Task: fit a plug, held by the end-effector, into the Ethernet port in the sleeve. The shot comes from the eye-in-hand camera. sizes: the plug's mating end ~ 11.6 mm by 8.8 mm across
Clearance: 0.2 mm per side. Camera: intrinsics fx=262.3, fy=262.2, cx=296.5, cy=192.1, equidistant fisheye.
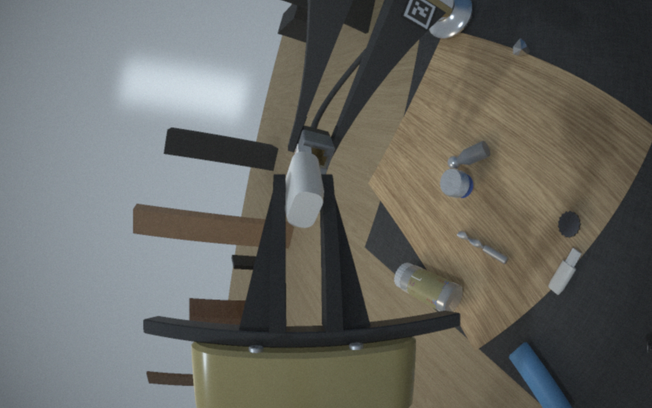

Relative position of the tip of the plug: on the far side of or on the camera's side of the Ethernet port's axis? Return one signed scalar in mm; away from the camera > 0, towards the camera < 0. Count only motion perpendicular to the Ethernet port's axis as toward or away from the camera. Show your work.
Tip at (300, 155), Ethernet port at (315, 158)
Gap along the axis ≈ 1.7 mm
Pushed straight in, it lands at (300, 153)
Its miss has a component of 6.7 px towards the camera
Scale that way ≈ 1.76 px/mm
Offset = 6.7 / 1.76 = 3.8 mm
Answer: -3.8

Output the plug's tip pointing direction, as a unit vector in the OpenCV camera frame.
[-0.02, -0.56, 0.83]

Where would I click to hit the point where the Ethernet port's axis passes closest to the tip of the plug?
(315, 160)

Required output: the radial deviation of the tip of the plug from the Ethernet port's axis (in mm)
8.0 mm
